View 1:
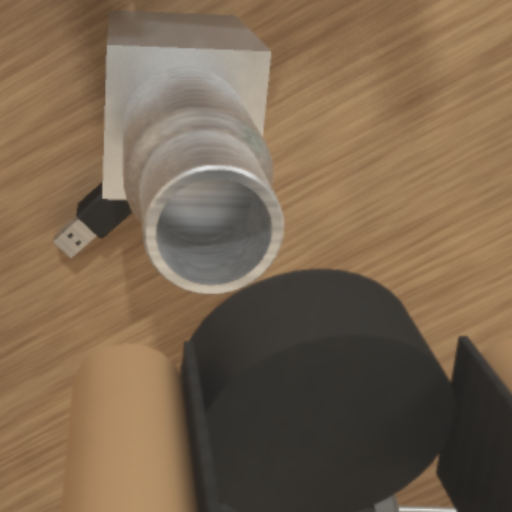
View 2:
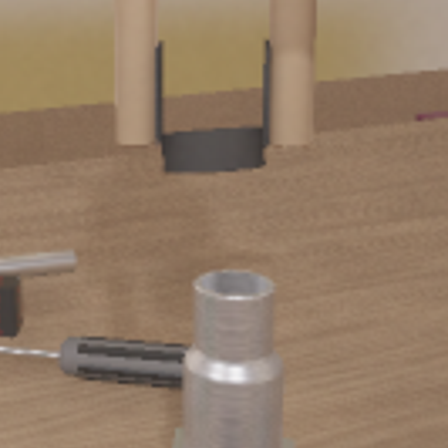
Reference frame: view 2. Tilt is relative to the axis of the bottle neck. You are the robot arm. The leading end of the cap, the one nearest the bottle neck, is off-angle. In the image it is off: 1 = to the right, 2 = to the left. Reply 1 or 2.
1
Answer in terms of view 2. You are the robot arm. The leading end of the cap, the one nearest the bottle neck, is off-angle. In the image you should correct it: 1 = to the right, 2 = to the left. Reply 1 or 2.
2
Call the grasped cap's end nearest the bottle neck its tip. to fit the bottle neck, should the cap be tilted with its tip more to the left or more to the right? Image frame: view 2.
left
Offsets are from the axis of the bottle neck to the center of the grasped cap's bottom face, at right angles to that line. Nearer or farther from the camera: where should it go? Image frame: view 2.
nearer
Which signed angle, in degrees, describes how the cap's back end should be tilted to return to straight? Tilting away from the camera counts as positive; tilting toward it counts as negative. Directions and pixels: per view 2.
-10°
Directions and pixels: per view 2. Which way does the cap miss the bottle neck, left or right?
left
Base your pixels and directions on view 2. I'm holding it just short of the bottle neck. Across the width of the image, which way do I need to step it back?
To the right.
